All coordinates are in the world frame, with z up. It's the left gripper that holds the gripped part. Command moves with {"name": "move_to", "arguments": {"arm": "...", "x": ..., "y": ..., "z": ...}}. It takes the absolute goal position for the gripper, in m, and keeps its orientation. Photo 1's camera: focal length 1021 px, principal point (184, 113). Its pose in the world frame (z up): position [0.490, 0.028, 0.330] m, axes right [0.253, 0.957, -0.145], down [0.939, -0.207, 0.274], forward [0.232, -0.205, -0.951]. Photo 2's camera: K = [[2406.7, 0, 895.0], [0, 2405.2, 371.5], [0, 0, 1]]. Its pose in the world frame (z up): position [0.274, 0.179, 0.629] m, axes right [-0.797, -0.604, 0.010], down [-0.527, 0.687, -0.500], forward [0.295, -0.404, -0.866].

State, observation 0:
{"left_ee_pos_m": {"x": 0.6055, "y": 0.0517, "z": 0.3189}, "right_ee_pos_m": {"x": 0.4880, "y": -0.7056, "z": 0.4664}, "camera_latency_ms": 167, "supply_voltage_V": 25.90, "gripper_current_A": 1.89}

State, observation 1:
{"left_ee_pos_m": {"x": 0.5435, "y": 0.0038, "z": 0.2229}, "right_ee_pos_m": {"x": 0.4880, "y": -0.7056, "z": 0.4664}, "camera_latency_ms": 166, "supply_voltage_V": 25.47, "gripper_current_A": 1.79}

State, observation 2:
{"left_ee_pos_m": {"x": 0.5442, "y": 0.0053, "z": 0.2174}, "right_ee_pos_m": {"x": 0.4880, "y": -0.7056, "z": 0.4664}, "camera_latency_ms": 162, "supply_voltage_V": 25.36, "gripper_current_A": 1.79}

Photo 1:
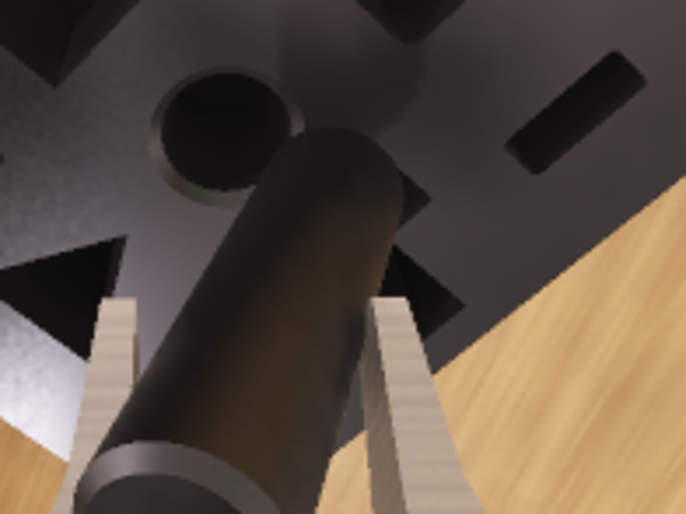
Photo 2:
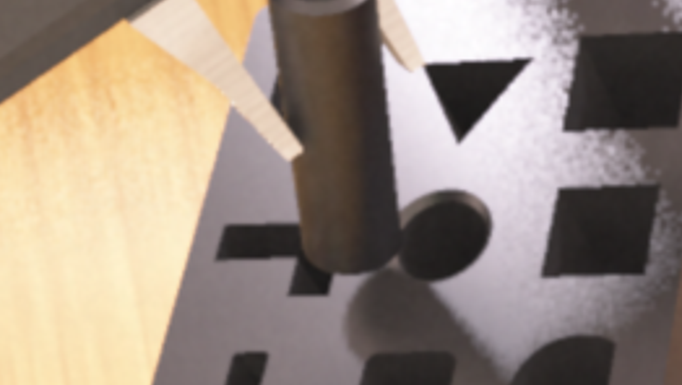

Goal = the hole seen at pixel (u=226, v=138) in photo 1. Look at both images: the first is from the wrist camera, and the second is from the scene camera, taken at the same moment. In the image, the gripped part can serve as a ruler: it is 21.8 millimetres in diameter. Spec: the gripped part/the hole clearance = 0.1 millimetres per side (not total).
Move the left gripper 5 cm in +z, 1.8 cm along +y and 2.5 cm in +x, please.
{"name": "move_to", "arguments": {"arm": "left", "x": 0.5692, "y": 0.0233, "z": 0.2674}}
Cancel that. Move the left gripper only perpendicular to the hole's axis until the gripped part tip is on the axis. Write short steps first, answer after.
Now at {"x": 0.5442, "y": 0.0053, "z": 0.2174}
Move by {"x": -0.0076, "y": -0.0151, "z": 0.0030}
x: 0.5442 - 0.0076 = 0.5366
y: 0.0053 - 0.0151 = -0.0098
z: 0.2174 + 0.0030 = 0.2204
Final answer: {"name": "move_to", "arguments": {"arm": "left", "x": 0.5366, "y": -0.0098, "z": 0.2204}}
